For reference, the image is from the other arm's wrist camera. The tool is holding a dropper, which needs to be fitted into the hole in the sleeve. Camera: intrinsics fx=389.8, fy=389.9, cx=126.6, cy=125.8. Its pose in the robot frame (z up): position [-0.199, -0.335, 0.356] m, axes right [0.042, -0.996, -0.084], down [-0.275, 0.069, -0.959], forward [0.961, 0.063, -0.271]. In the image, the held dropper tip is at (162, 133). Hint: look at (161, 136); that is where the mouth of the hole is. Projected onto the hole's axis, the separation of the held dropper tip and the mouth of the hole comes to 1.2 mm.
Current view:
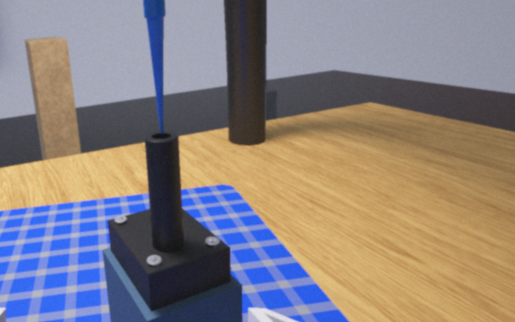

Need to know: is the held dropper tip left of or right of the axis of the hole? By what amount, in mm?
right, 0.4 mm
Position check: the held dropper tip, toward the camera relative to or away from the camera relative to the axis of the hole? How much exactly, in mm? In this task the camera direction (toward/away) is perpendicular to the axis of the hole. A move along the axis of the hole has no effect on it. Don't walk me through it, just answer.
away, 0.1 mm
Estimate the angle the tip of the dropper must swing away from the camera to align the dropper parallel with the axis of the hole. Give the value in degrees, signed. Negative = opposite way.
-4
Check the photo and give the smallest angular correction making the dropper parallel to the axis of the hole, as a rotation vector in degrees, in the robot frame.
[0, 4, 0]
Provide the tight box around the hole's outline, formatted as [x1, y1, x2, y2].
[151, 132, 171, 139]
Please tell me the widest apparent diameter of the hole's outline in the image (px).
20 px
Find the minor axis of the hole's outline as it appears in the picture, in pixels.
6 px
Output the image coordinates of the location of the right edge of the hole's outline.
(171, 135)
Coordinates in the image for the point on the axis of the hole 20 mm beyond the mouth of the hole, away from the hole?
(158, 89)
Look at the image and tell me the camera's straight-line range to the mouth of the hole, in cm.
16.5 cm
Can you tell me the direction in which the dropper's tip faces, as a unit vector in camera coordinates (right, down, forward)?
[0.09, 0.94, 0.33]
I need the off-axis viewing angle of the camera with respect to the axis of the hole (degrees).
73°
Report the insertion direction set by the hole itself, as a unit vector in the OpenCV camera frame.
[0.08, 0.96, 0.27]
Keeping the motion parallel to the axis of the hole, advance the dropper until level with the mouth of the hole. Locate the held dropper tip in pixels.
(162, 135)
